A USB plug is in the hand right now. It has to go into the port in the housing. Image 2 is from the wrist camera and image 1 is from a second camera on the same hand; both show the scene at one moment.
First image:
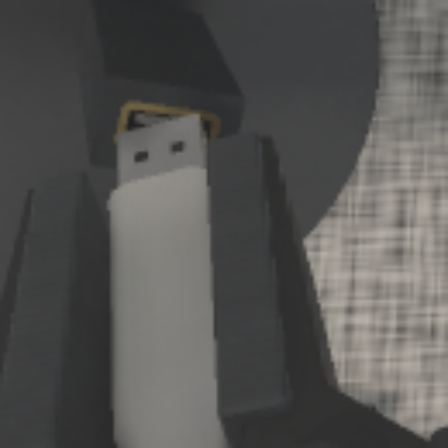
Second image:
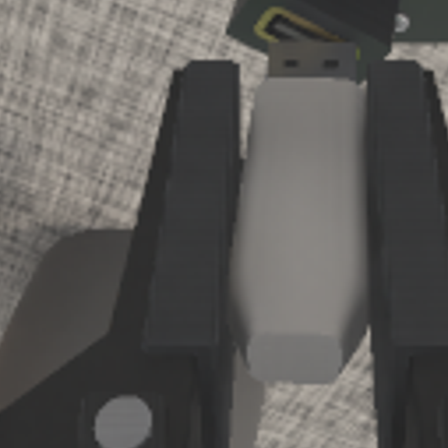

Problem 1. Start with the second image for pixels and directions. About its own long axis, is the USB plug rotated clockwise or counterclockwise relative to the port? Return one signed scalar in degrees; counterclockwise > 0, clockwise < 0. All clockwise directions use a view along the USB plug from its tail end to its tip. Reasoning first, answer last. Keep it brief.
Across its tip, its midline runs from [269, 53] to [355, 55]
Matched to the port, that would run from [275, 35] to [349, 73]
So it's rolled about 29° counterclockwise
So: 29
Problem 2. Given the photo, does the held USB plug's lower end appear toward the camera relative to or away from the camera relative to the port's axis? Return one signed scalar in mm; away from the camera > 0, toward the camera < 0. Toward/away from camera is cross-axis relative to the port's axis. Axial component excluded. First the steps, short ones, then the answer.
The second image: tip at [312, 54], port at [307, 41]
The first image: tip at [161, 133], port at [168, 130]
Let g be the gap along the axis, d the offset away from the second image's camera, and s the offset to the right in the second image
s ≈ 1.2 mm
In the second image it looks 1.5 mm out along the axis: 0.77 g + 0.63 d = 1.5
In the first image it looks 0.1 mm out along the axis: 0.43 g - 0.89 d - 0.16 s = 0.1
Solving: g = 1.6 mm, d = 0.4 mm
So: 0.4
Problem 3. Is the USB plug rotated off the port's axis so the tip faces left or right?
Left
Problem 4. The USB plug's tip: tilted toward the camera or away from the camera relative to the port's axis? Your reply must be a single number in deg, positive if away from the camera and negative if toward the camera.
18
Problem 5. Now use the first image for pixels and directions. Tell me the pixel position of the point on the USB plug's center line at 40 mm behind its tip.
[182, 398]
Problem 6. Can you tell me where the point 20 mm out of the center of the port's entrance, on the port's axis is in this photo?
[189, 198]
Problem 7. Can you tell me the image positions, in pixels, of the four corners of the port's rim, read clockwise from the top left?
[129, 108], [212, 120], [206, 152], [123, 141]
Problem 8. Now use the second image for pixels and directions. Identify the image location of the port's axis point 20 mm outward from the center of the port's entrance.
[276, 166]
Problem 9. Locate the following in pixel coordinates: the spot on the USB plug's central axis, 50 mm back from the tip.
[294, 357]
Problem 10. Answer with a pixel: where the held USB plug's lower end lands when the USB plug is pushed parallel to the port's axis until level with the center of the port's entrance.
[314, 45]
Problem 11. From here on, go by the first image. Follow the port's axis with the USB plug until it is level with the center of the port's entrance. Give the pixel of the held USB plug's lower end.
[159, 129]
